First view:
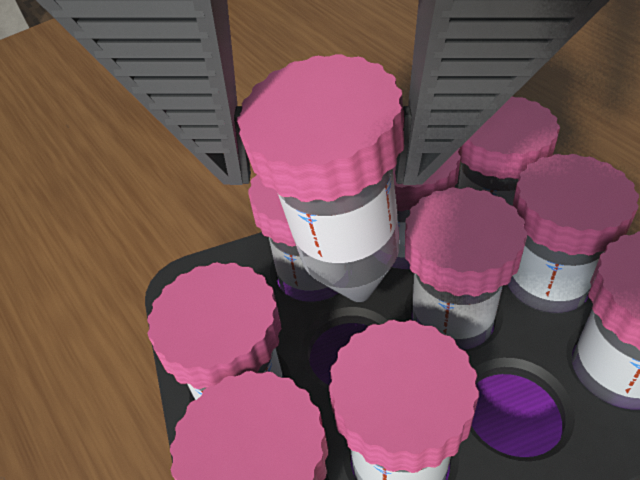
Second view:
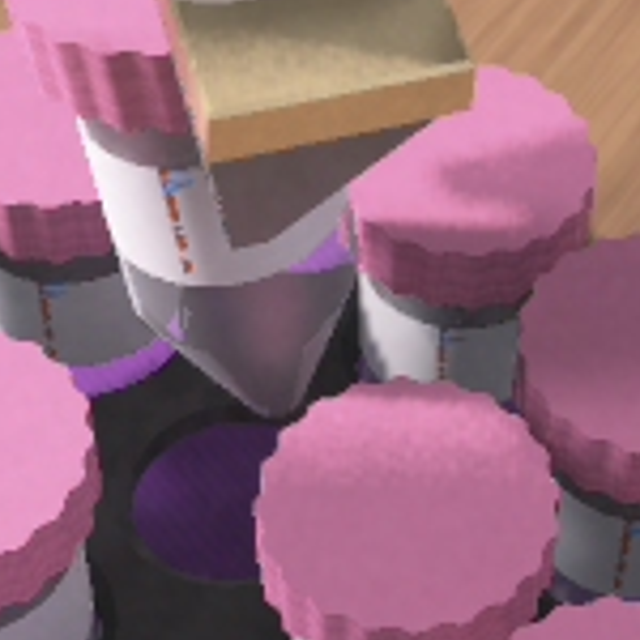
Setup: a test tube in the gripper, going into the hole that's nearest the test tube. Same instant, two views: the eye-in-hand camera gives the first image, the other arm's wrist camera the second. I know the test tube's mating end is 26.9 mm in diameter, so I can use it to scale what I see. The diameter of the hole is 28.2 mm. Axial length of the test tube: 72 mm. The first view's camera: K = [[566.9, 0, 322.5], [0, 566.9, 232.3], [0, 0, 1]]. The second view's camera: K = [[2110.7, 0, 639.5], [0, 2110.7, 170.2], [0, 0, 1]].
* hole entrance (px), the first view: (350,347)
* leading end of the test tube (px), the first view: (359,292)
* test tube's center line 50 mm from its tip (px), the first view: (334,180)
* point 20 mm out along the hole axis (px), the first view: (347,311)
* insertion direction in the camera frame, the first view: [0.08, 0.69, 0.72]
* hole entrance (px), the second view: (235,480)
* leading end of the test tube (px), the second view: (276,395)
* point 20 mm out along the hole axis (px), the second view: (228,391)
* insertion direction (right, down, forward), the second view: [-0.10, 0.67, 0.73]
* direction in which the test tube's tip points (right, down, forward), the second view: [0.03, 0.71, 0.71]
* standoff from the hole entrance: 22.1 mm
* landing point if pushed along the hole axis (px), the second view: (280,494)
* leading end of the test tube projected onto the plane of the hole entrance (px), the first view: (362,333)
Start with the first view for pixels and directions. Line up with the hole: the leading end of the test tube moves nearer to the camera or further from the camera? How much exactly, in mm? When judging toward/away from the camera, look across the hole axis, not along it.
nearer, 5.1 mm
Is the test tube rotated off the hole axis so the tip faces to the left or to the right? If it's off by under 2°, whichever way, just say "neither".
right
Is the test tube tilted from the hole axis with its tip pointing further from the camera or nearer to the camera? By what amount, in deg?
further, 6°
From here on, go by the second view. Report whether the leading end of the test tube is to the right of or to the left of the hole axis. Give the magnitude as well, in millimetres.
right, 5.8 mm
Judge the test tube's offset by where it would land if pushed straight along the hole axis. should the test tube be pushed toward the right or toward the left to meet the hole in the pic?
toward the left
